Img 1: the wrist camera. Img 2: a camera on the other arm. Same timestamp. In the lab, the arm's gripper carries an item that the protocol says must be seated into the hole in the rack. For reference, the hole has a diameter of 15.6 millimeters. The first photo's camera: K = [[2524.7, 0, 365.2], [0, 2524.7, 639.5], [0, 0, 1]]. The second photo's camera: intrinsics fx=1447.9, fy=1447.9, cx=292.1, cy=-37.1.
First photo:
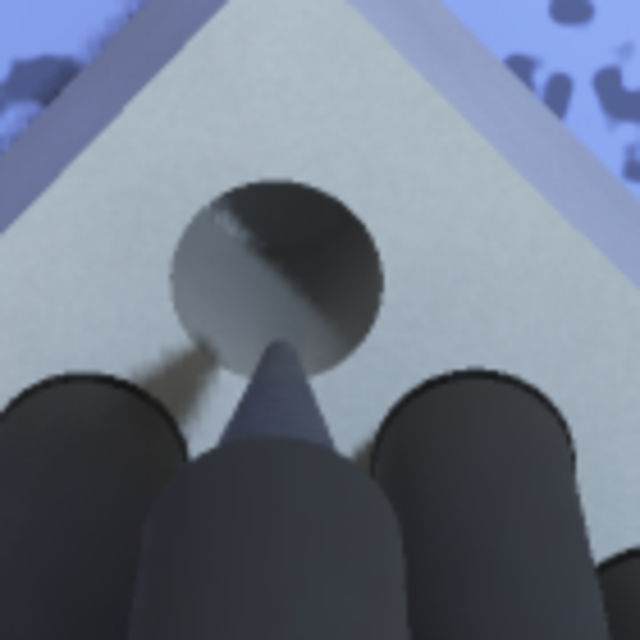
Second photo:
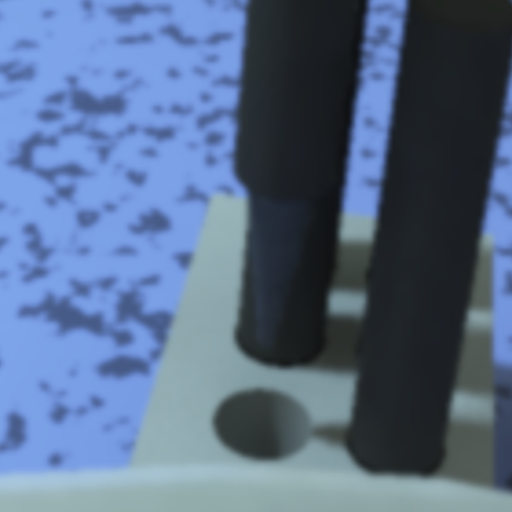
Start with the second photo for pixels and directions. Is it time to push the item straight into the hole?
Yes. It's lined up and straight, so push it straight in.
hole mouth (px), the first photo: (276, 283)
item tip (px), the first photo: (280, 355)
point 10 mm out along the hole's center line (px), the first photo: (274, 332)
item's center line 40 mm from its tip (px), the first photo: (269, 630)
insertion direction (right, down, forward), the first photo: [-0.01, -0.47, 0.88]
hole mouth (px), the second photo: (262, 423)
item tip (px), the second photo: (266, 343)
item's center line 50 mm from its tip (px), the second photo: (296, 52)
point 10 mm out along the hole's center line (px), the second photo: (268, 373)
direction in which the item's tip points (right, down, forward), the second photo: [-0.09, 0.90, 0.43]
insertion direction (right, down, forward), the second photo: [-0.09, 0.90, 0.43]
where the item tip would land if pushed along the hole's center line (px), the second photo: (258, 422)
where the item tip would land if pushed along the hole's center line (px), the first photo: (284, 276)
